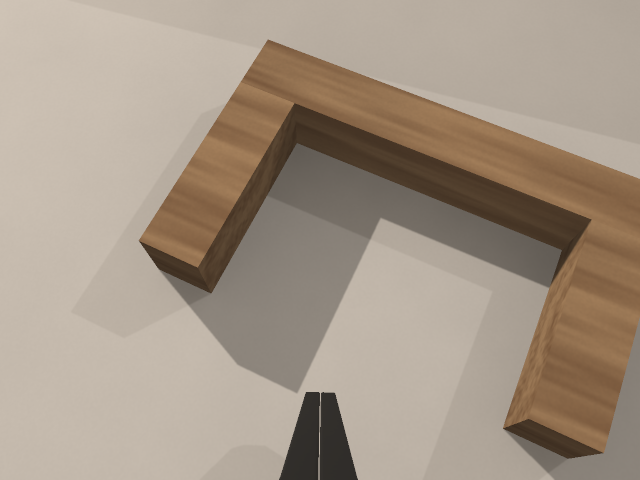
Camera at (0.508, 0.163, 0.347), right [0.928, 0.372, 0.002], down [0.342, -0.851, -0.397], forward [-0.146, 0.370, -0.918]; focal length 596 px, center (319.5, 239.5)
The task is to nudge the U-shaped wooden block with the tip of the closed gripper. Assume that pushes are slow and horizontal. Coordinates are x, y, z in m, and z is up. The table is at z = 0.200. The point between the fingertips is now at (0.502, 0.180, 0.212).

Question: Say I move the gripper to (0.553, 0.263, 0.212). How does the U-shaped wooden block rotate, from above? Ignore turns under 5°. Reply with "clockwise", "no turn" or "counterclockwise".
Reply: counterclockwise

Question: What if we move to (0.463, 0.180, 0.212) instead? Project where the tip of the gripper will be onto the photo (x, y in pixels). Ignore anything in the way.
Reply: (163, 347)

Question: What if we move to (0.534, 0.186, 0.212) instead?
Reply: (469, 440)
